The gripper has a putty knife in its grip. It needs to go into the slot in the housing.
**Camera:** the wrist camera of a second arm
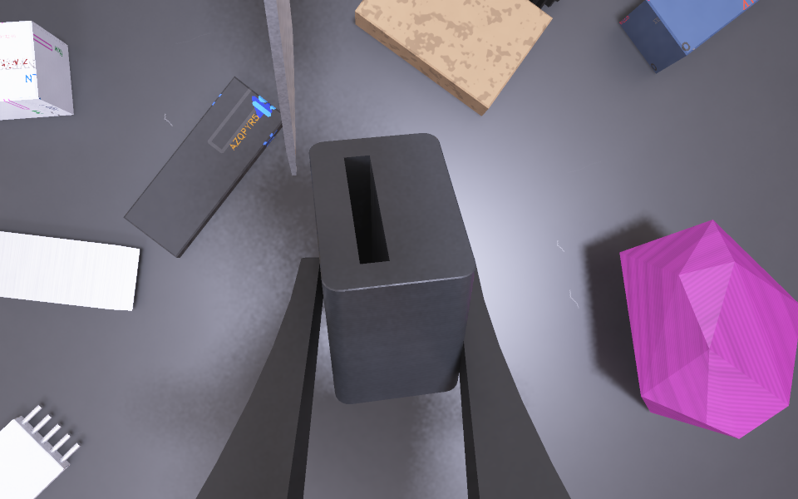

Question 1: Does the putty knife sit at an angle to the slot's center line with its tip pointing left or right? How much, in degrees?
left, 1 deg
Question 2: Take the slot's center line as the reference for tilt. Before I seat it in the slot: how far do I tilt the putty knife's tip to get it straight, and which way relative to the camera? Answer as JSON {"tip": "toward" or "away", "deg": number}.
{"tip": "toward", "deg": 17}
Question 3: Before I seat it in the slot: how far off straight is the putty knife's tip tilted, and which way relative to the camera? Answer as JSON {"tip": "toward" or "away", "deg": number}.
{"tip": "away", "deg": 17}
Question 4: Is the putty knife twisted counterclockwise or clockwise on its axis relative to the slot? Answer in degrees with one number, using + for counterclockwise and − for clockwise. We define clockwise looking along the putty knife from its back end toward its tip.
-3
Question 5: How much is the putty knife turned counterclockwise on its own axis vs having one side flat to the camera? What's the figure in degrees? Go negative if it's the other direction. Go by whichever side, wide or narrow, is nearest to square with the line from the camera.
-5
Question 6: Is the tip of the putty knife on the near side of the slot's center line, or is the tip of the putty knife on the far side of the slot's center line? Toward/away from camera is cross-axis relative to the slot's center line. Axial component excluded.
far side
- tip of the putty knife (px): (293, 117)
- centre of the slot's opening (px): (365, 205)
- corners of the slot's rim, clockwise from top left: (343, 157), (369, 155), (389, 260), (359, 264)
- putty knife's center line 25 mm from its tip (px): (280, 12)
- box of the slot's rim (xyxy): [343, 155, 389, 264]
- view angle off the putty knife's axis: 35 deg
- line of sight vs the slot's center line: 45 deg
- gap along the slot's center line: 1.55 cm
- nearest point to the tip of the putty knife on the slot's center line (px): (362, 140)
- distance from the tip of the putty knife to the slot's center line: 1.38 cm
